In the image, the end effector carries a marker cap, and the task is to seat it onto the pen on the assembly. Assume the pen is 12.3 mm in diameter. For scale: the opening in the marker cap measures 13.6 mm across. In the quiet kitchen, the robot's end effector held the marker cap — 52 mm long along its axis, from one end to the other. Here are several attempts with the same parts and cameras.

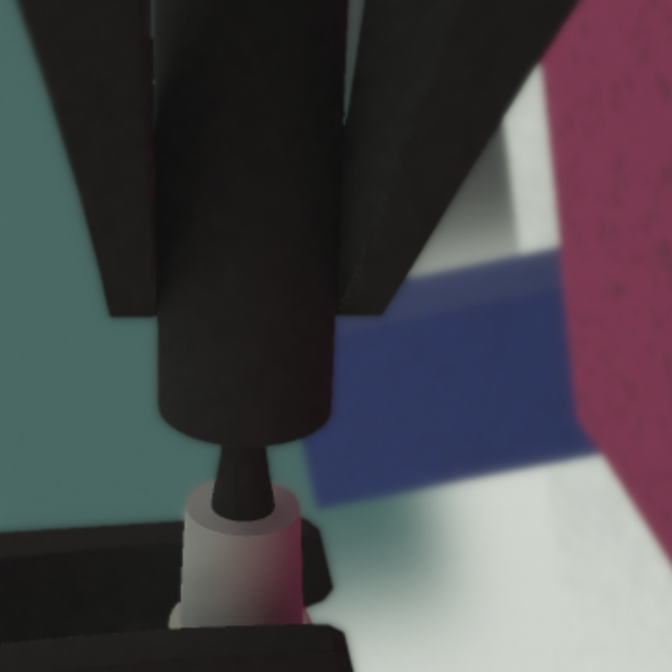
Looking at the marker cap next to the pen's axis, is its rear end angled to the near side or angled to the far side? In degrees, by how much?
0°
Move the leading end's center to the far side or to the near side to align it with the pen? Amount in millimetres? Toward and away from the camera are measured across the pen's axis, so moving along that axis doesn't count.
0 mm
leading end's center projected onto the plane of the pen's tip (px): [244, 423]
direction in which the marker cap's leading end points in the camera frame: [0.01, 0.95, 0.32]

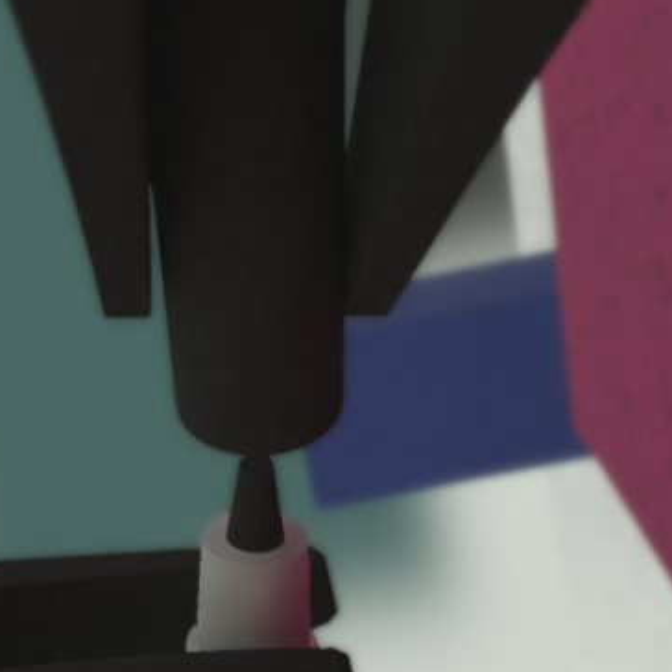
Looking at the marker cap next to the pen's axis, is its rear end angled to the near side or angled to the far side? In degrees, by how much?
near side, 17°
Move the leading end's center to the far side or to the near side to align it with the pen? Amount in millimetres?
far side, 4 mm
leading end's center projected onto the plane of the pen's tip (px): [257, 481]
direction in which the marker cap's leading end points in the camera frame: [0.09, 0.82, 0.57]

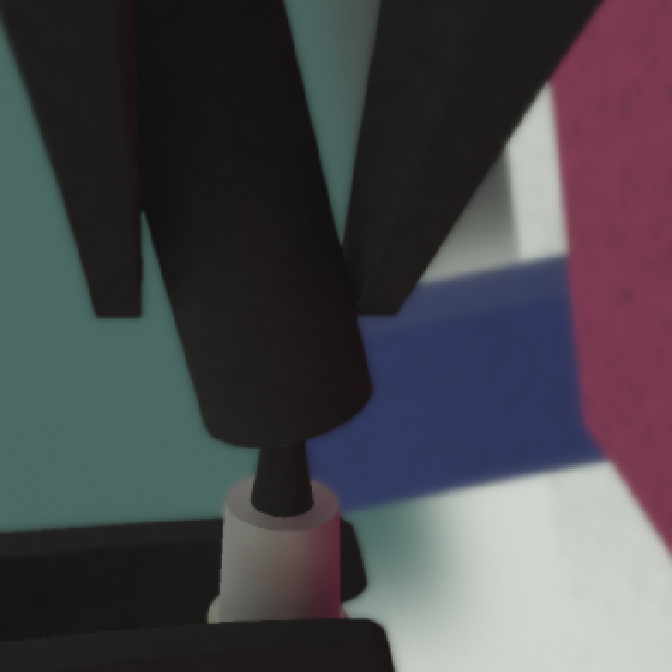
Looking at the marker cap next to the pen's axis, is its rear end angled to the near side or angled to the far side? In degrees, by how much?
near side, 2°
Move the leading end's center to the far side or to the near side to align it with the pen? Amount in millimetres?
far side, 2 mm
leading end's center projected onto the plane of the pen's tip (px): [287, 428]
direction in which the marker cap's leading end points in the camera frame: [0.26, 0.92, 0.30]

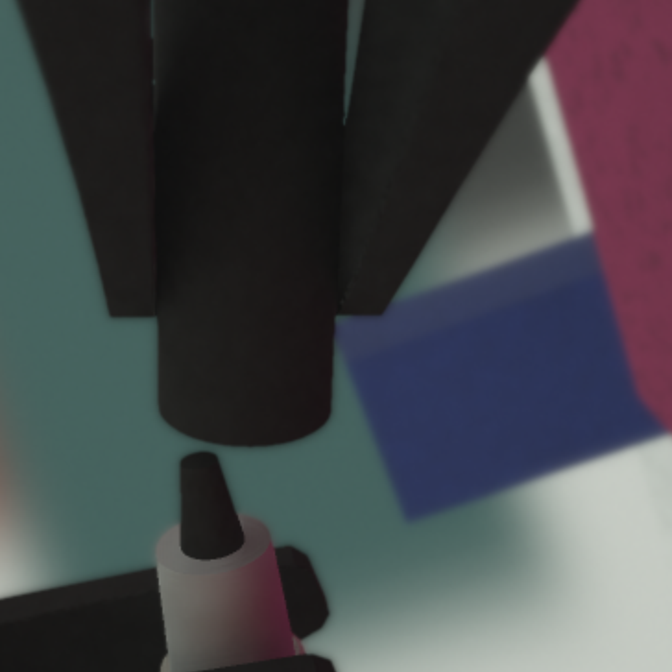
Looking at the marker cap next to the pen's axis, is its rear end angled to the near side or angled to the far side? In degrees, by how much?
near side, 2°
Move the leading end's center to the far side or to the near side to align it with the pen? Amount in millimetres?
near side, 3 mm
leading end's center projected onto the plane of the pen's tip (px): [248, 438]
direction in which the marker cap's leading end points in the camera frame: [0.01, 0.95, 0.32]

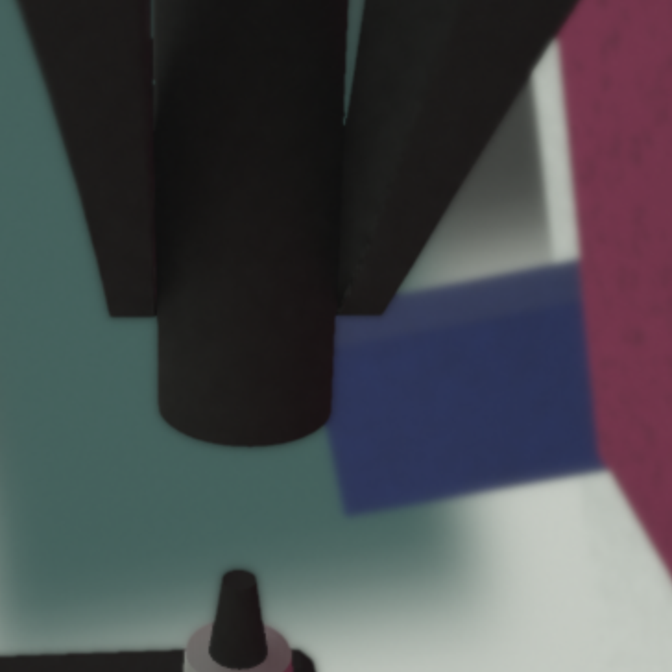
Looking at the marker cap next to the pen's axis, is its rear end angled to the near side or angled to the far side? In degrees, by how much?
0°
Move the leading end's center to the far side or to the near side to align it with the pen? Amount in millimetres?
far side, 3 mm
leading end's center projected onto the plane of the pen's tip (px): [241, 593]
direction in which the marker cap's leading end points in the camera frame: [0.01, 0.95, 0.32]

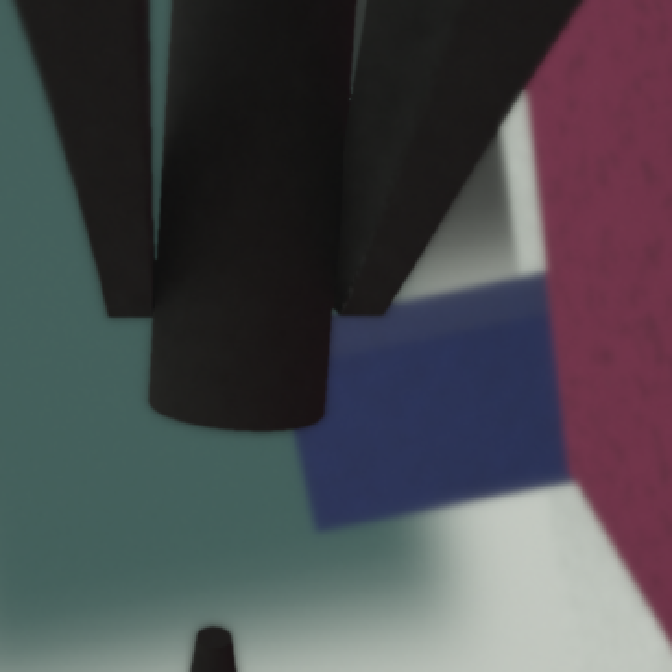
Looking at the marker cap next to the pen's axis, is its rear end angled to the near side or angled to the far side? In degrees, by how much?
far side, 11°
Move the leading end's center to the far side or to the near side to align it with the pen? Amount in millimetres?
0 mm
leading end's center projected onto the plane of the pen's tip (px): [232, 636]
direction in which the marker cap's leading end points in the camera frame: [-0.06, 0.99, 0.12]

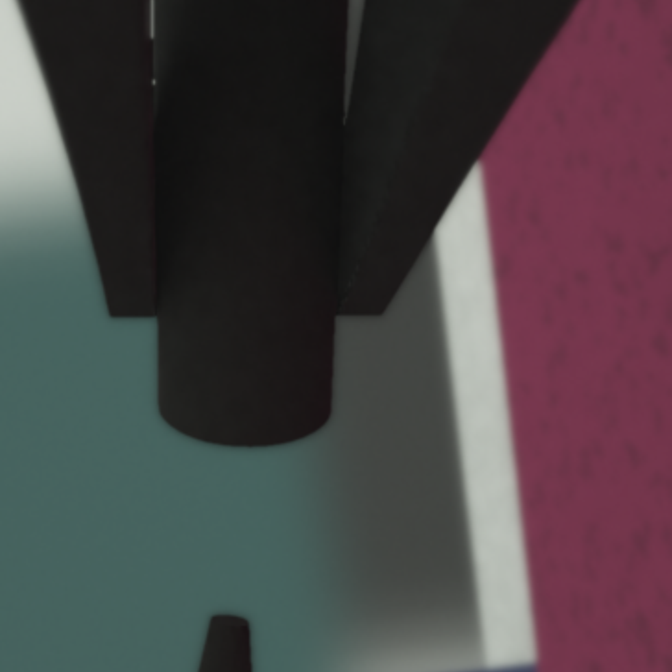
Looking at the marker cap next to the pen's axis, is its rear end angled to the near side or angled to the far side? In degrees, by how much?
near side, 20°
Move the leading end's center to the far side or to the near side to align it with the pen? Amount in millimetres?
near side, 3 mm
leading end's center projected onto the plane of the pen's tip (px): [226, 611]
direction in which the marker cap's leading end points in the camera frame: [0.01, 0.95, 0.32]

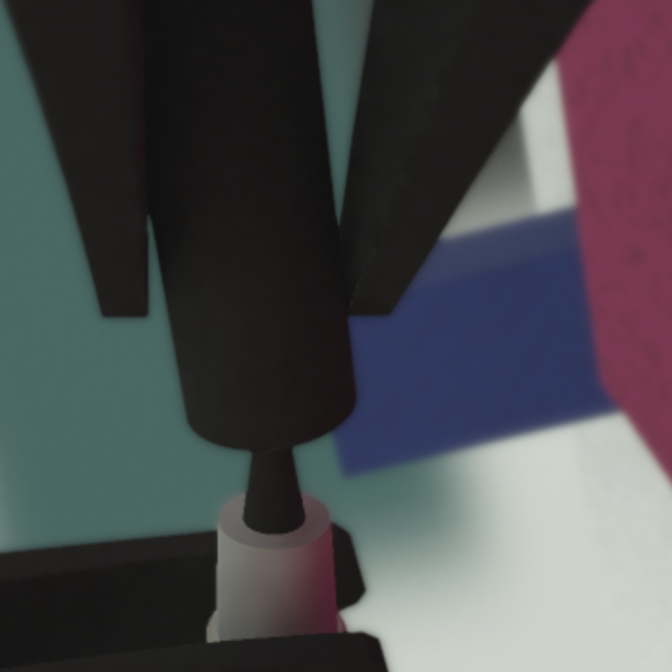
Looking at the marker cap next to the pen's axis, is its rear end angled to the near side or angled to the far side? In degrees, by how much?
near side, 3°
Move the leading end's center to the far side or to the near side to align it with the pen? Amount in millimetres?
0 mm
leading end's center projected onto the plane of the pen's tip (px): [271, 440]
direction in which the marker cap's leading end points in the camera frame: [0.16, 0.91, 0.38]
